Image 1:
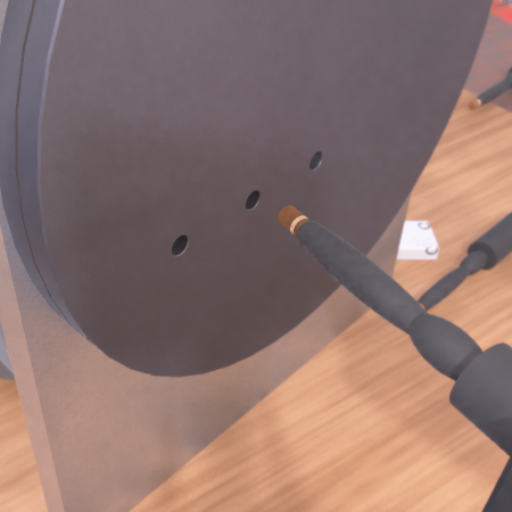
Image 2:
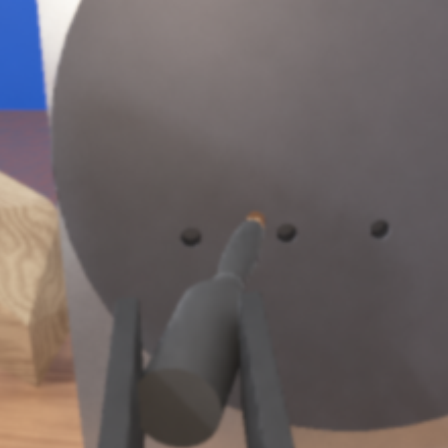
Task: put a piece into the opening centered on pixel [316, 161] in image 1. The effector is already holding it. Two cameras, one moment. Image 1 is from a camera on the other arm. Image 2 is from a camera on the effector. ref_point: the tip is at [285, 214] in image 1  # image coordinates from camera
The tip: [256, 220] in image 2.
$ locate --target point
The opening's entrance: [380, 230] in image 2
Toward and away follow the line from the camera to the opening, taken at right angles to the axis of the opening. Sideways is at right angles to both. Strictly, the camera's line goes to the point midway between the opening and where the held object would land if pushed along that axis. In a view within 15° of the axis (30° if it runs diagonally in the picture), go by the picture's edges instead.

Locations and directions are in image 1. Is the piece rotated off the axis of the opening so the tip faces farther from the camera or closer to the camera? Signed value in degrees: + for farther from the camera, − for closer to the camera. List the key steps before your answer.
If it were straight, the piece would be seen about 61° from end-on
It's seen about 52° from end-on
Its rear end leans 61 - 52 = 9° closer to the camera, so its tip points farther from the camera
Answer: 9
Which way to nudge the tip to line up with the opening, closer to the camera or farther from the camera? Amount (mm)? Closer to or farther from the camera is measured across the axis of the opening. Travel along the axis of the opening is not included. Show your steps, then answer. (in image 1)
Image 1: tip at [285, 214], opening at [316, 161]
Image 2: tip at [256, 220], opening at [380, 230]
Let g be the gap along the axis, d the offset away from image 1's camera, and s the offset downward in image 1
s ≈ 13.2 mm
In image 1 it looks -0.7 mm out along the axis: 0.88 g + 0.48 d - 0.02 s = -0.7
In image 2 it looks -16.8 mm out along the axis: 0.39 g + 0.88 d + 0.27 s = -16.8
Solving: g = 16.0 mm, d = -30.2 mm
Answer: 30.2 mm farther
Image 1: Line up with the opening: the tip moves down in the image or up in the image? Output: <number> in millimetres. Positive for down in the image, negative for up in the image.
-13.2
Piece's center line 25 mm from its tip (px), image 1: [370, 284]
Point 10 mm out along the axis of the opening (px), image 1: [350, 177]
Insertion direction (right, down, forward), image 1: [-0.70, -0.46, 0.54]
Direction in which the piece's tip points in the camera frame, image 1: [-0.52, -0.56, 0.64]
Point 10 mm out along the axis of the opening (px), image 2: [389, 243]
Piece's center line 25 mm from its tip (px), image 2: [238, 261]
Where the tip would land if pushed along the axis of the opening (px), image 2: [250, 199]
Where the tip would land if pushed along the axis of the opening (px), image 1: [227, 182]
